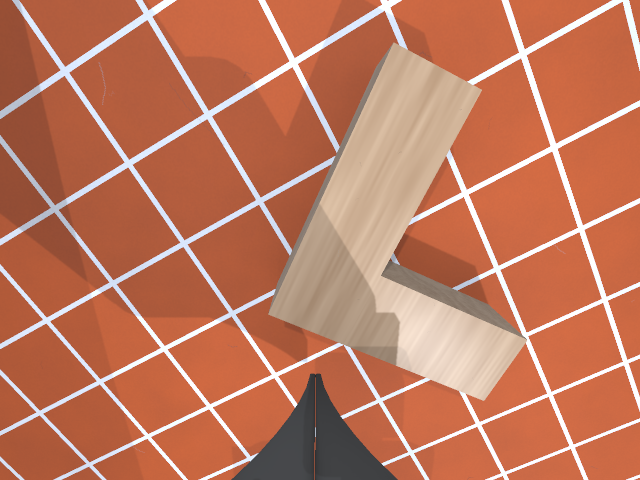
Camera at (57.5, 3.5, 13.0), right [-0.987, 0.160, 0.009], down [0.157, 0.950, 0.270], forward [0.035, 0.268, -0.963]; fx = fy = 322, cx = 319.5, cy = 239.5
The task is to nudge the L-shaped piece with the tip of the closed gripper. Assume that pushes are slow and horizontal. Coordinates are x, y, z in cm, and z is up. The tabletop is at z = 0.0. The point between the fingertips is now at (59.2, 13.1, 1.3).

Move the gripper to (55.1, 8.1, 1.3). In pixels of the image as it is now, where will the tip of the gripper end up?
(398, 262)

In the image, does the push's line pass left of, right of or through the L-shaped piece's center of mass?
Right of it

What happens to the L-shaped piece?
It slides, and turns counterclockwise by about 15° (seen from above).
